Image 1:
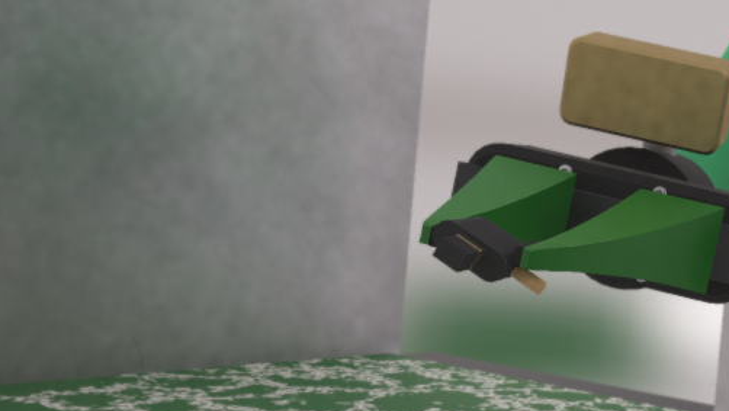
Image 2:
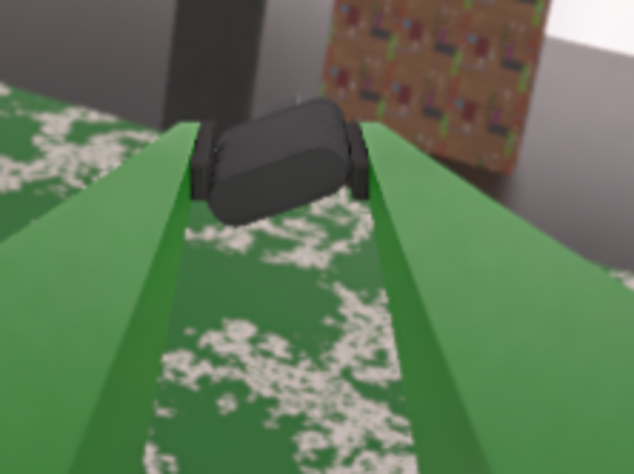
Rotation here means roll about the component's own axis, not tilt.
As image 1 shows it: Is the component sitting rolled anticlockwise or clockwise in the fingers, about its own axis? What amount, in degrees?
Clockwise, 21 degrees

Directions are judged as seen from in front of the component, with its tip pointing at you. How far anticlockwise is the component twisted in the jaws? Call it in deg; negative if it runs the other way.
-21

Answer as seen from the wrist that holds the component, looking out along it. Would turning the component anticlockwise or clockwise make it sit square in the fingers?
Clockwise

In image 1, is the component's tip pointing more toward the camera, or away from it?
Toward
